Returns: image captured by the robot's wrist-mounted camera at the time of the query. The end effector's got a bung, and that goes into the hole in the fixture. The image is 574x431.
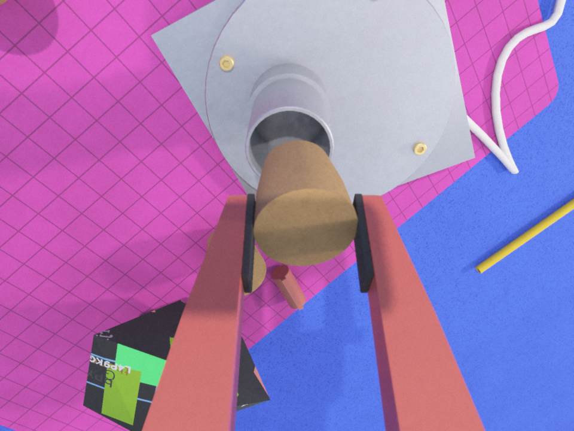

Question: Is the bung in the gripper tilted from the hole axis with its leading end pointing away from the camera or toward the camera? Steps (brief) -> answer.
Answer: If it were straight, the bung would be seen about 29° from end-on
It's seen about 35° from end-on
Its back end leans 35 - 29 = 6° away from the camera, so its leading end points toward the camera
So: toward
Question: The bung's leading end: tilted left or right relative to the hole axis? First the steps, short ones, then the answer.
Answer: Leading end at (296, 169)
30 mm back along its center line: (305, 225)
If it were straight, that would be at (298, 218)
The difference has a component of 6.6 px right
At about 3.29 px/mm, that's 6.6 / 3.29 = 2.0 mm
Its back end leans asin(2.0 / 30) = 4° that way, so its leading end points left
So: left
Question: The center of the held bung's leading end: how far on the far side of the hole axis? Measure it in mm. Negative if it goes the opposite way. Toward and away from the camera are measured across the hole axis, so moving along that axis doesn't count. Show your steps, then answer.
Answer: Leading end at (296, 169), hole at (289, 150)
Gap along the axis ≈ 7.8 mm
Pushed straight in, it lands at (296, 160)
Its miss has a component of 10.0 px away from the camera
Scale that way ≈ 2.39 px/mm
Offset = 10.0 / 2.39 = 4.2 mm
So: 4.2
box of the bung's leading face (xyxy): [262, 140, 330, 196]
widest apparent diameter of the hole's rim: 81 px
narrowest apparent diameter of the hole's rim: 74 px
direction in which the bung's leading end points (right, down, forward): [-0.07, -0.65, 0.76]
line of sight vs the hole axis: 26°
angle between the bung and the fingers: 13°
